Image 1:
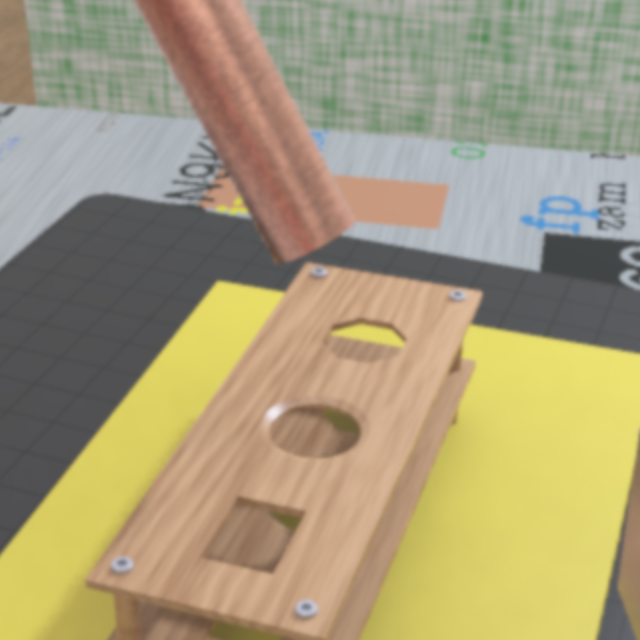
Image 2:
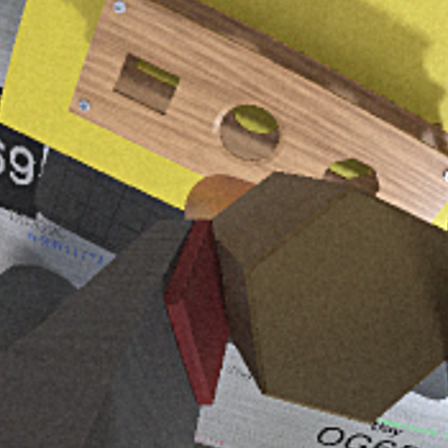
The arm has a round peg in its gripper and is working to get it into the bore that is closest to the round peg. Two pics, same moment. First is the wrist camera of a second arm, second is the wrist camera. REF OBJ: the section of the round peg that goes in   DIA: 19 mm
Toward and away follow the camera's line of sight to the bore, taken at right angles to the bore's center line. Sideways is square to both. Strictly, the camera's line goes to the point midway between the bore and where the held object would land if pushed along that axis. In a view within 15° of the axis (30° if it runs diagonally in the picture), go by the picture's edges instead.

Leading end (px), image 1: (315, 241)
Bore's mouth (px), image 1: (315, 426)
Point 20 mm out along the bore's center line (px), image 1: (315, 353)
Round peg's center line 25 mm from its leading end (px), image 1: (258, 134)
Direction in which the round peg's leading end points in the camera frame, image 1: [0.47, 0.85, 0.23]
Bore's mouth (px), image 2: (248, 134)
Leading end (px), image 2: (219, 209)
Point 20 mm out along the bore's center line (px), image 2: (237, 161)
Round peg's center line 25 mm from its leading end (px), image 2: (234, 220)
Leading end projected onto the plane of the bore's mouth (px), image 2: (249, 134)
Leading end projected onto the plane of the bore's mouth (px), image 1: (314, 426)
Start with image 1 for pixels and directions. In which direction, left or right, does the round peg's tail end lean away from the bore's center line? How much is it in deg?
28° left
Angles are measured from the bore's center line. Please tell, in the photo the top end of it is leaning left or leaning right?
left
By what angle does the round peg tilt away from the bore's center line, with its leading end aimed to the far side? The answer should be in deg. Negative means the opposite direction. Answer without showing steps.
-19
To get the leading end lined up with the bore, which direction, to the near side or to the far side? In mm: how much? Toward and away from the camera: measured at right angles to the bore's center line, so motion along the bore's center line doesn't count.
0 mm
